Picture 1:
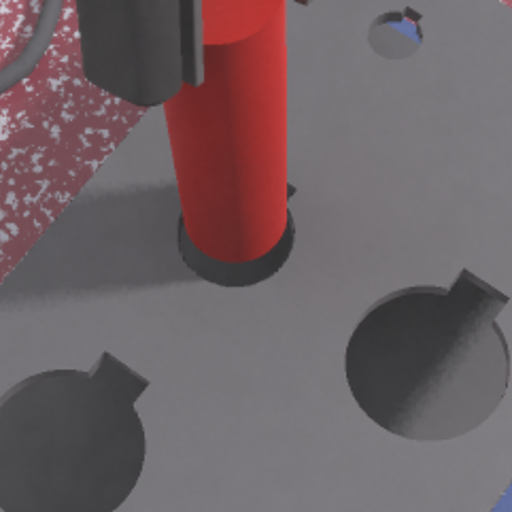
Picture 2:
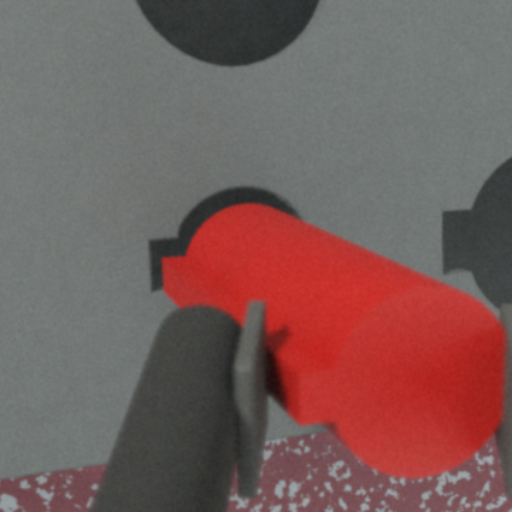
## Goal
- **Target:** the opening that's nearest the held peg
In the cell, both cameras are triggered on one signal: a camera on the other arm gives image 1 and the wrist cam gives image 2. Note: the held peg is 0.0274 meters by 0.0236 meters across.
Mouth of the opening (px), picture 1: [235, 233]
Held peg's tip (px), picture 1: [235, 214]
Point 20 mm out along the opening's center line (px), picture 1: [231, 191]
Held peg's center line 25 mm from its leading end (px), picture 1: [230, 158]
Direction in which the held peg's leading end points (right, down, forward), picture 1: [0.00, 0.25, 0.97]
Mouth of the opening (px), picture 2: [244, 259]
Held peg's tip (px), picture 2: [249, 267]
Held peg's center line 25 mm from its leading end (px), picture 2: [288, 293]
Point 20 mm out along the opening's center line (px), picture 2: [274, 278]
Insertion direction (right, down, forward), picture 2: [-0.41, -0.18, 0.89]
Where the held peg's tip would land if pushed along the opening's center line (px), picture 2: [239, 261]
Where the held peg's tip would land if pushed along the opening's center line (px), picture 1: [236, 229]
